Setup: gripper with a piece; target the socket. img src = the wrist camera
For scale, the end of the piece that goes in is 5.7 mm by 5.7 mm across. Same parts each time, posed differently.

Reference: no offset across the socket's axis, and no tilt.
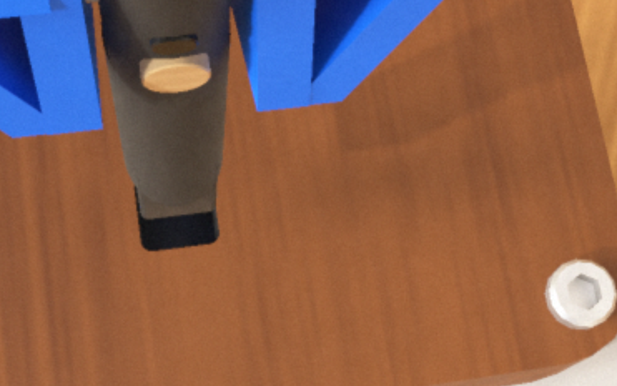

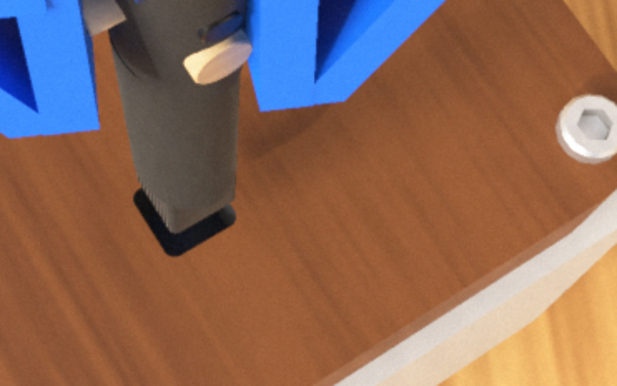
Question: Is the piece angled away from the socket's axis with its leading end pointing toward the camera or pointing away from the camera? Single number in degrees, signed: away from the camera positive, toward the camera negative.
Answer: 0

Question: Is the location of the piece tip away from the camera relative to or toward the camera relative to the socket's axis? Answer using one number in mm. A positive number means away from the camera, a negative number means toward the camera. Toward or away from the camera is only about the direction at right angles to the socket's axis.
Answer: 0

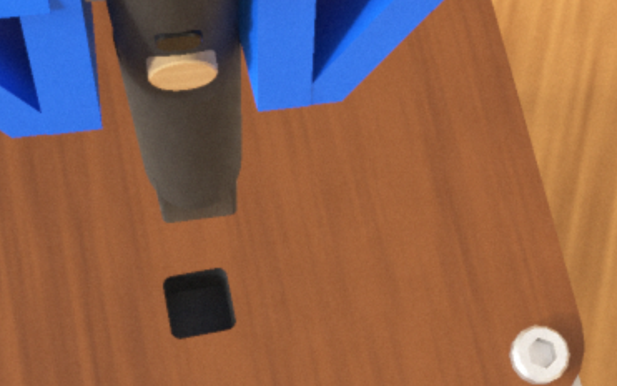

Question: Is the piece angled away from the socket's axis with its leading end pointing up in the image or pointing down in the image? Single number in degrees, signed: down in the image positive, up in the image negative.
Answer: -1

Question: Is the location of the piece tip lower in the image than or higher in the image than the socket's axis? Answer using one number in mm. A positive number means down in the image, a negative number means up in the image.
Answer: -2

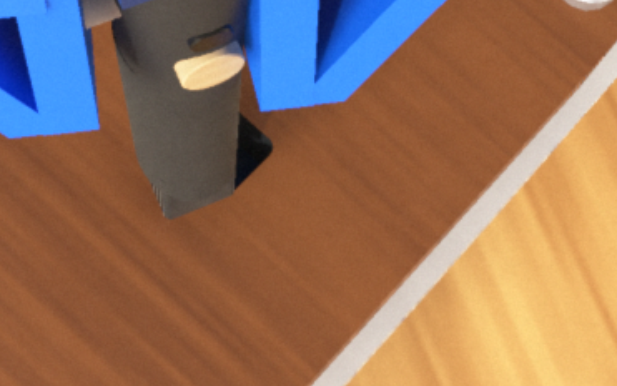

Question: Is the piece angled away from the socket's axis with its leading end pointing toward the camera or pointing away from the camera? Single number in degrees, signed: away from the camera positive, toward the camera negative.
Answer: 1

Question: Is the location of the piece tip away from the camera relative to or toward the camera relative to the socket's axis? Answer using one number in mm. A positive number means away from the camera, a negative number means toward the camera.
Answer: -3

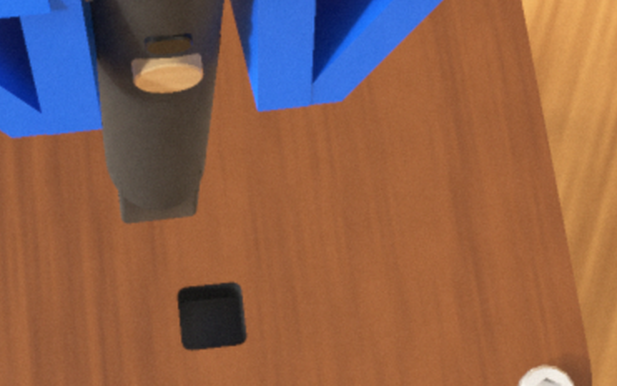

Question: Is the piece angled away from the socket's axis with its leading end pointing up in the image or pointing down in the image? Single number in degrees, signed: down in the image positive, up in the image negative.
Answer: 1

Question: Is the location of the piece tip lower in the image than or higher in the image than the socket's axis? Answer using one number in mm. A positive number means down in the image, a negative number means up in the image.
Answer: -4

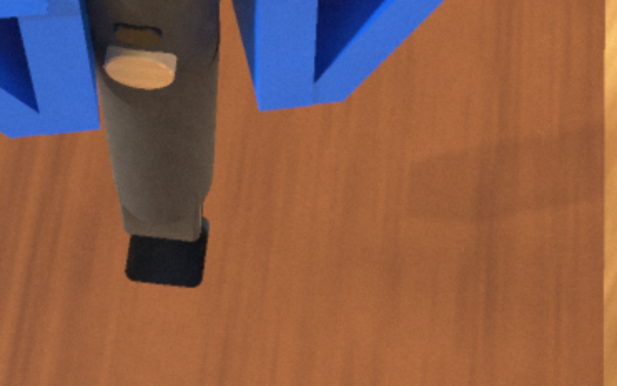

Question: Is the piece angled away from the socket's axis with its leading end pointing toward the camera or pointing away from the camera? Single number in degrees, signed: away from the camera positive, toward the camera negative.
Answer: 0

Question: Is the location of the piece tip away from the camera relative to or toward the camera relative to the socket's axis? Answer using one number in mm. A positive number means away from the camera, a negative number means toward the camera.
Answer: 0

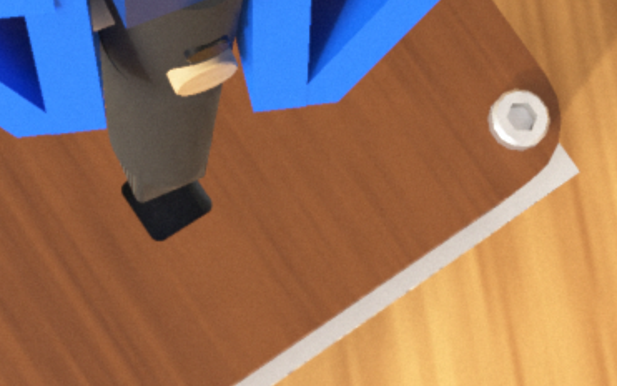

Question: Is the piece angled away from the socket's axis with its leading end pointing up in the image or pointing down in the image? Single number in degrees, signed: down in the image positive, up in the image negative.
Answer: 0

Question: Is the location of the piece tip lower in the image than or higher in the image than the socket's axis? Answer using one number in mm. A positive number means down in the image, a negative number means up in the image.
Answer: 1

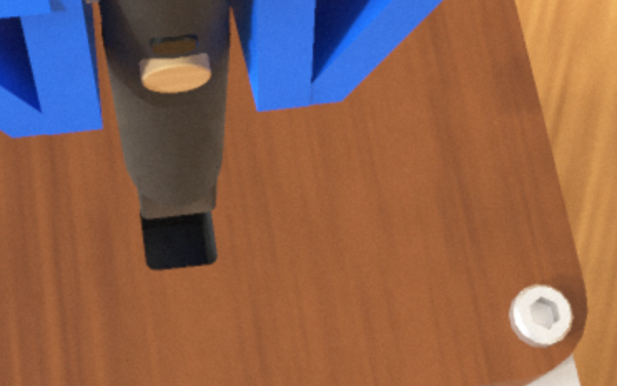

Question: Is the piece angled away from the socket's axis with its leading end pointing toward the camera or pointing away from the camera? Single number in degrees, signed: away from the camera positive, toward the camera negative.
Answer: 5

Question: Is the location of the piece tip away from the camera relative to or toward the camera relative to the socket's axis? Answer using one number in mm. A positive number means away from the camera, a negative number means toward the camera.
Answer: -2
